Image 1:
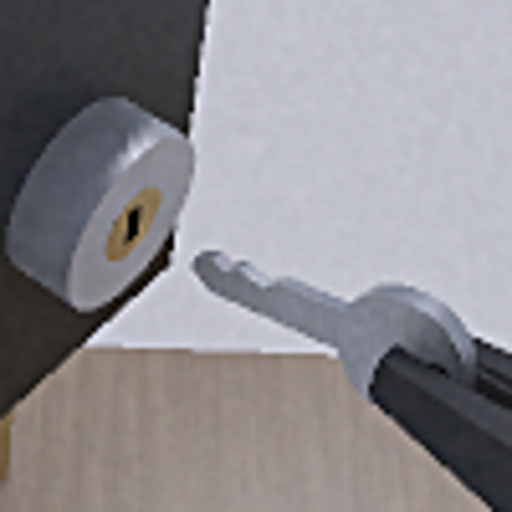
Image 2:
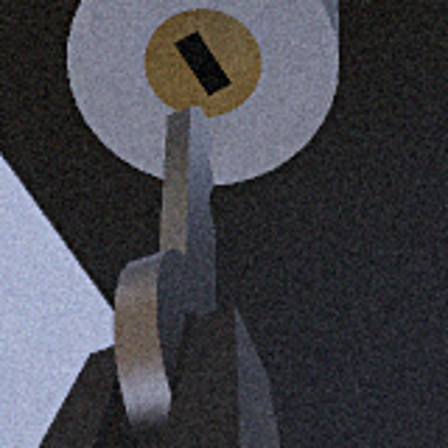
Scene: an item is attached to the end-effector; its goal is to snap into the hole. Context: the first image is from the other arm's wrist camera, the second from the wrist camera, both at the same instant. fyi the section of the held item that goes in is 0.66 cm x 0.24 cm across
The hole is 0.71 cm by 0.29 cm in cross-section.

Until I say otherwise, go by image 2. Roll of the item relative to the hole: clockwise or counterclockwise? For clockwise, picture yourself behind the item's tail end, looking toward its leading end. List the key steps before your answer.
Across its leading end, its midline runs from (181, 121) to (204, 113)
Matched to the hole, that would run from (182, 123) to (203, 112)
So it's rolled about 9° clockwise
=> clockwise
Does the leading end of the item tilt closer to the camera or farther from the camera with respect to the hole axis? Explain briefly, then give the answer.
If it were straight, the item would be seen about 27° from end-on
It's seen about 37° from end-on
Its tail end leans 37 - 27 = 10° farther from the camera, so its leading end points closer to the camera
=> closer
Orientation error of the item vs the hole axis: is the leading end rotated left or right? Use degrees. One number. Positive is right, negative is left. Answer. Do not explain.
-6
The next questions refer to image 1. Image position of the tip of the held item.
(198, 260)
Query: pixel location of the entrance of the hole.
(133, 223)
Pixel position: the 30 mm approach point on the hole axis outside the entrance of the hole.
(304, 335)
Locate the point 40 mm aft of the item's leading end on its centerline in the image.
(450, 373)
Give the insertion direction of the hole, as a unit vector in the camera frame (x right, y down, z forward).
[-0.75, -0.51, 0.41]
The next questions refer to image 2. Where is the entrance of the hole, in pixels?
(203, 63)
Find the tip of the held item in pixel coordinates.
(192, 117)
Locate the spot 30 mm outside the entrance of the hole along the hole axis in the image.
(172, 209)
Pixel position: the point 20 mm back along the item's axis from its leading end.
(188, 258)
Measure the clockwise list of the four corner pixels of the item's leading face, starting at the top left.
(177, 114), (200, 106), (208, 120), (185, 129)
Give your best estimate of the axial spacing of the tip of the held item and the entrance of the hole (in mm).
11.4 mm
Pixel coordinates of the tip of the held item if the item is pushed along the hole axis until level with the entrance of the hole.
(202, 68)
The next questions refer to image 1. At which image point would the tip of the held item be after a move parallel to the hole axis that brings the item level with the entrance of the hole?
(135, 220)
